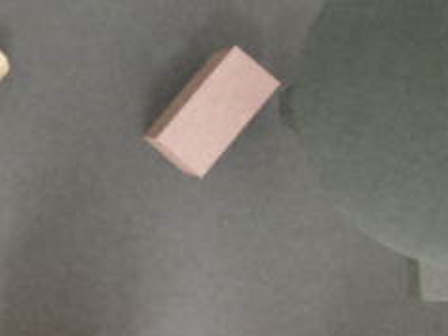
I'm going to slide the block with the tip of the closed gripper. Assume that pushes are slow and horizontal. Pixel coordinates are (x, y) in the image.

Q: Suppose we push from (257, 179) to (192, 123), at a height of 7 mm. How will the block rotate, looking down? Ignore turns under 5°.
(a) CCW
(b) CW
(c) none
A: b
